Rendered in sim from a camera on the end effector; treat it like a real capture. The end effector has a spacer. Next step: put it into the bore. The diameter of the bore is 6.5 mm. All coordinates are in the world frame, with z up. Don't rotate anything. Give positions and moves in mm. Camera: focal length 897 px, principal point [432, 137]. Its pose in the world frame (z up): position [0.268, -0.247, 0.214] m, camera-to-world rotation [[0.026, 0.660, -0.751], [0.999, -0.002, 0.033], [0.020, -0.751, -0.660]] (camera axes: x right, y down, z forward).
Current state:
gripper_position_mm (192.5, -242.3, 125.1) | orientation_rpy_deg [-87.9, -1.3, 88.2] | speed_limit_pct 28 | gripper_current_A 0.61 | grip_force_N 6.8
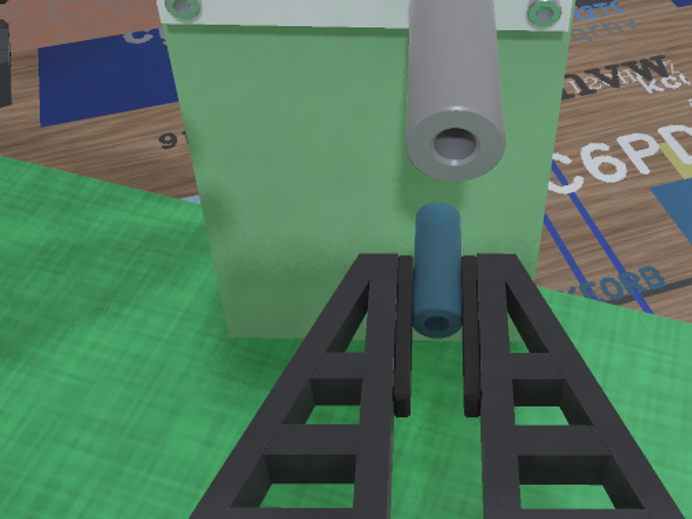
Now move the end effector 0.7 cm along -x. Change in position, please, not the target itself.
(-7.0, 0.0, 0.0)

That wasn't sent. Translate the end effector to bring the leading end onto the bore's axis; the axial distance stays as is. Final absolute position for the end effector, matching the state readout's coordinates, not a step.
(192.6, -239.7, 124.0)
